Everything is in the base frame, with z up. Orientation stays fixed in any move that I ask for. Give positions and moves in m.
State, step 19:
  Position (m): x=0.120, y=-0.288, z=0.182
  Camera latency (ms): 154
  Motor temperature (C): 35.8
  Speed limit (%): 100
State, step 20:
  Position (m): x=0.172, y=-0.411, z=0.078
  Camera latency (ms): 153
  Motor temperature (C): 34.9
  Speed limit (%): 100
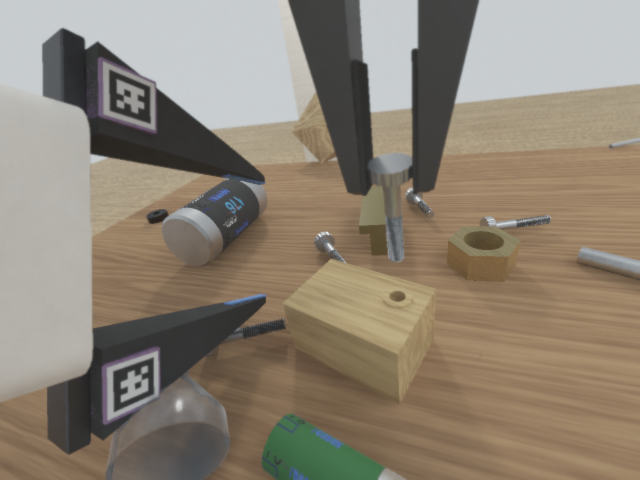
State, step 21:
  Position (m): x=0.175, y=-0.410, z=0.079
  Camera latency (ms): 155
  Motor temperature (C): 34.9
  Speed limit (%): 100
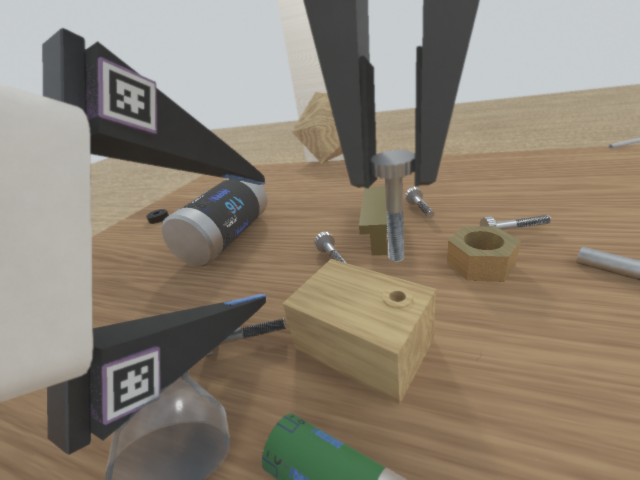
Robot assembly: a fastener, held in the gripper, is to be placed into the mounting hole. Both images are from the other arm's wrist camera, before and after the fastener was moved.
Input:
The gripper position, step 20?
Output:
x=0.172, y=-0.411, z=0.078

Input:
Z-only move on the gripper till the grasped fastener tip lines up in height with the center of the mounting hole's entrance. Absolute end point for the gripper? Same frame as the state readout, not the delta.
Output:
x=0.175, y=-0.410, z=0.062
